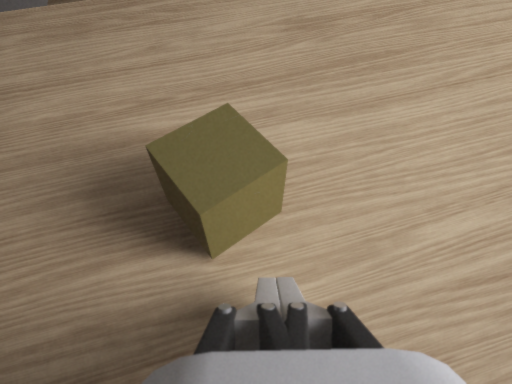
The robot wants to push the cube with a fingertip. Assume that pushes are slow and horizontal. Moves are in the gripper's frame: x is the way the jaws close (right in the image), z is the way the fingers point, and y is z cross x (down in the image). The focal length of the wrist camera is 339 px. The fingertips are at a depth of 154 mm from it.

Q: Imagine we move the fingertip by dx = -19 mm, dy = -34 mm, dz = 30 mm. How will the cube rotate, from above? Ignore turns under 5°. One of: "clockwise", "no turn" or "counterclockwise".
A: no turn
